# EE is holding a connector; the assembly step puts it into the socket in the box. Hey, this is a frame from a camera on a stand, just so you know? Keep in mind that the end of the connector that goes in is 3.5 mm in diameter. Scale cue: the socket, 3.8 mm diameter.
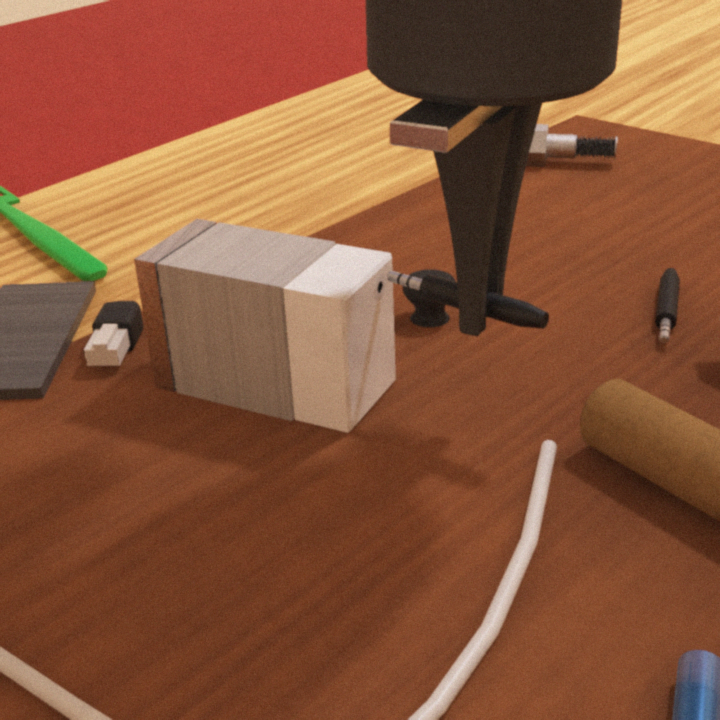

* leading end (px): (389, 275)
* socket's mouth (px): (380, 287)
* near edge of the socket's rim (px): (377, 286)
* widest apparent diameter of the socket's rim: 12 px
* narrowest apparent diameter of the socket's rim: 5 px
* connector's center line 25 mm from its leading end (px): (456, 295)
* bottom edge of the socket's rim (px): (378, 293)
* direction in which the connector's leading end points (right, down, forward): [-0.80, -0.27, 0.54]
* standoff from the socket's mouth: 0.17 cm
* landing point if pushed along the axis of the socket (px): (384, 274)
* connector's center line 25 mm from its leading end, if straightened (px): (463, 288)
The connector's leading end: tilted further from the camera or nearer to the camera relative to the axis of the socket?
further
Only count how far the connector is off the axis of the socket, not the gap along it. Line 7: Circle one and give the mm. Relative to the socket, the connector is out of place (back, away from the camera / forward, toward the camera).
Back, away from the camera, 1.7 mm
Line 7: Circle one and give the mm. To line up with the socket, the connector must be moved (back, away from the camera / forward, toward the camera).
Forward, toward the camera, 1.7 mm
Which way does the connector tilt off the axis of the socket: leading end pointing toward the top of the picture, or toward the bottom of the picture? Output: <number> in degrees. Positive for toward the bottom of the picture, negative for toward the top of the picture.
-5
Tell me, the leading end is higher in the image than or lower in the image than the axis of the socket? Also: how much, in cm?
0.40 cm higher
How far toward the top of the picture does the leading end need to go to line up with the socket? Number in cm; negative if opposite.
-0.40
